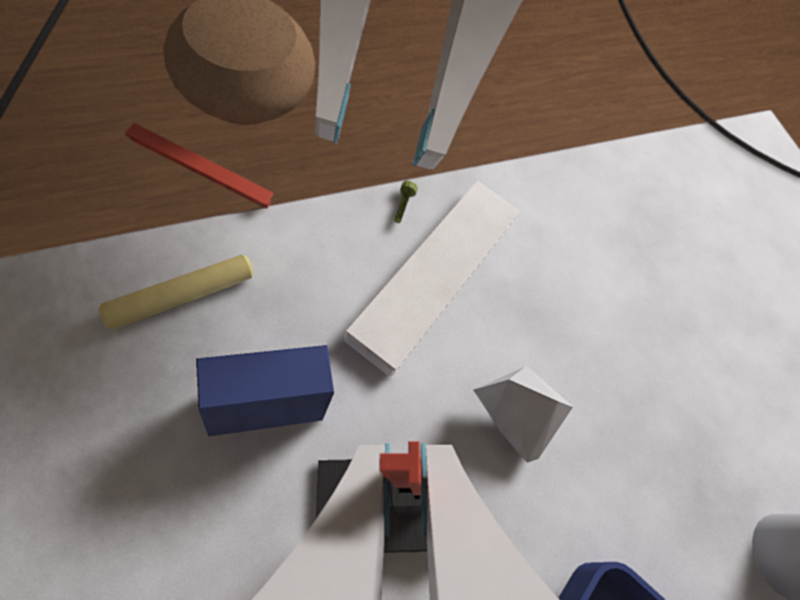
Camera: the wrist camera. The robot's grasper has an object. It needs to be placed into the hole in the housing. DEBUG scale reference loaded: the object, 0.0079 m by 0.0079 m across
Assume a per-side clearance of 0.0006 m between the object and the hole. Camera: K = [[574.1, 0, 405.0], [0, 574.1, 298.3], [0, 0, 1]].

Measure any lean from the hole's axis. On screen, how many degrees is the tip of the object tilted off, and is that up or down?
5°, up

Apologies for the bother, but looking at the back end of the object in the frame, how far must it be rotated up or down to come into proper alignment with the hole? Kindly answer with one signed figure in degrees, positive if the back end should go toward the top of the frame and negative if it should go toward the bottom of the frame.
+5°

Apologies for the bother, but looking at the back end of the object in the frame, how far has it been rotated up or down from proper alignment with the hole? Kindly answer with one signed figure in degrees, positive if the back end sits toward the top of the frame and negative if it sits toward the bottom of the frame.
-5°

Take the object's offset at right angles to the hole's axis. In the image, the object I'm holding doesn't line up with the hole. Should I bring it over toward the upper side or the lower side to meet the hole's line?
upper

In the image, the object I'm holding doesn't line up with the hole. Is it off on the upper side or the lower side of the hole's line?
lower

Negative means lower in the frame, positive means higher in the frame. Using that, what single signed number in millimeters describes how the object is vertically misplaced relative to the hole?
-1 mm

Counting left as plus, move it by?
-1 mm

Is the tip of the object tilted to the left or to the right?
The tip is tilted to the right.

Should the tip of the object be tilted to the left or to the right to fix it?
The tip should be tilted to the left.

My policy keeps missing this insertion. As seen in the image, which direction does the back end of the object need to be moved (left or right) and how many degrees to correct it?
Right, 2 degrees
